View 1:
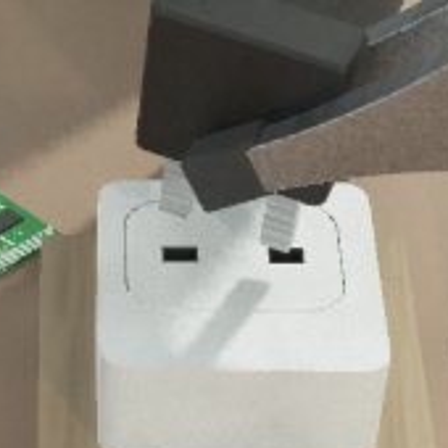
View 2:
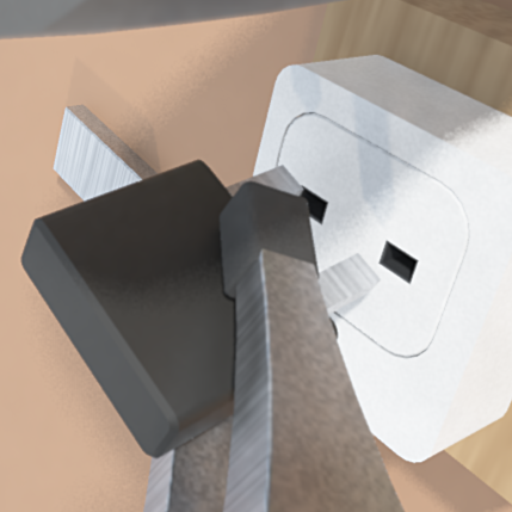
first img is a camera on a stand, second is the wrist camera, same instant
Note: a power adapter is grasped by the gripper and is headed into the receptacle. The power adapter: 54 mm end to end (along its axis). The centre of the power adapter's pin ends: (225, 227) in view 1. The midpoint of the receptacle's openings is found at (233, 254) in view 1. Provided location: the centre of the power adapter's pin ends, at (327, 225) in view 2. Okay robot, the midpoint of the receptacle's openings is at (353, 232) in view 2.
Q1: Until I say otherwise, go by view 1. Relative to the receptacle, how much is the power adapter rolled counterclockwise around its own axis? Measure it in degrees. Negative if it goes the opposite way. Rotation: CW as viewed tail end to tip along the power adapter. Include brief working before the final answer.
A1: Across its tip, its midline runs from (161, 205) to (290, 248)
Matched to the receptacle, that would run from (157, 223) to (294, 230)
So it's rolled about 22° clockwise
=> -22
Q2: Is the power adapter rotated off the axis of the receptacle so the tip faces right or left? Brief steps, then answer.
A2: Tip at (225, 227)
50 mm back along its center line: (257, 36)
If it were straight, that would be at (243, 15)
The difference has a component of 15.2 px right
At about 5.32 px/mm, that's 15.2 / 5.32 = 2.9 mm
Its tail end leans asin(2.9 / 50) = 3° that way, so its tip points left
=> left
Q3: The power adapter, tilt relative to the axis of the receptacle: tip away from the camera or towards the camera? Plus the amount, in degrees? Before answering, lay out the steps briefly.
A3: Tip at (225, 227)
50 mm back along its center line: (257, 36)
If it were straight, that would be at (243, 15)
The difference has a component of 17.4 px towards the camera
At about 3.01 px/mm, that's 17.4 / 3.01 = 5.8 mm
Its tail end leans asin(5.8 / 50) = 7° that way, so its tip points away from the camera
=> away, 7°
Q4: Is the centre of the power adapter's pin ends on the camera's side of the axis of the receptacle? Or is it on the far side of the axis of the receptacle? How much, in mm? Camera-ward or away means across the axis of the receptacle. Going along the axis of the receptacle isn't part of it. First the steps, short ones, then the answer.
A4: View 1: tip at (225, 227), receptacle at (233, 254)
View 2: tip at (327, 225), receptacle at (353, 232)
Let g be the gap along the axis, d the offset away from view 1's camera, and s the offset to the right in view 1
s ≈ -2.0 mm
In view 1 it looks 5.5 mm out along the axis: 0.78 g + 0.62 d = 5.5
In view 2 it looks 4.1 mm out along the axis: 0.67 g - 0.55 d - 0.49 s = 4.1
Solving: g = 5.9 mm, d = 1.5 mm
=> far side, 1.5 mm
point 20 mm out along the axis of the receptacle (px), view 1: (240, 176)
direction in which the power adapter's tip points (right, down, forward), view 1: [-0.06, 0.57, 0.82]
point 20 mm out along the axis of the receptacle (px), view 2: (278, 254)
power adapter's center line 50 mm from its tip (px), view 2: (112, 326)
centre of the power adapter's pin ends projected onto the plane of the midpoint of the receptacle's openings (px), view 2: (348, 219)
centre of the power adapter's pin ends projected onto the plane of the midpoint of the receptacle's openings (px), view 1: (223, 249)
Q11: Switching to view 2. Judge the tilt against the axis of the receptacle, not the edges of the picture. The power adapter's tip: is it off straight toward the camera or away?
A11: Toward, by 3°.
